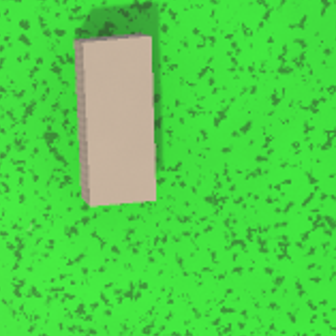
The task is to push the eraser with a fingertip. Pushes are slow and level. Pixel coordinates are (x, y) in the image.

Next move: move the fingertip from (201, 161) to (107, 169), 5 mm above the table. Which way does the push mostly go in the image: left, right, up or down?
left

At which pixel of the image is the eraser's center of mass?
(115, 119)

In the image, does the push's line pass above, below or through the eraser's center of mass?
Below it

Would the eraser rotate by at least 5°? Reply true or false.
true
